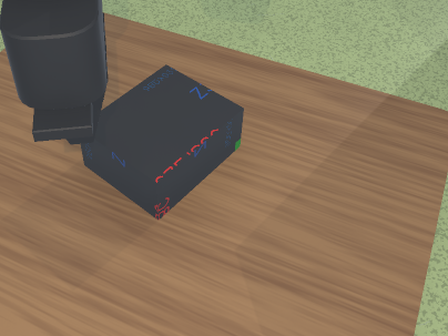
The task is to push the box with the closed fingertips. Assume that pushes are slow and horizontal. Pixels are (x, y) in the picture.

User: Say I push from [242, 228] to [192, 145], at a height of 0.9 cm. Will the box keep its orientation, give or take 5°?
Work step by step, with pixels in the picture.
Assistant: In the picture, it goes mostly up.
The center of mass is at [162, 137]. Projected to the push's height, it's at [162, 145].
The push's line passes right of the center of mass.
Pushing up, right of the center of mass, turns it counterclockwise.
Answer: No
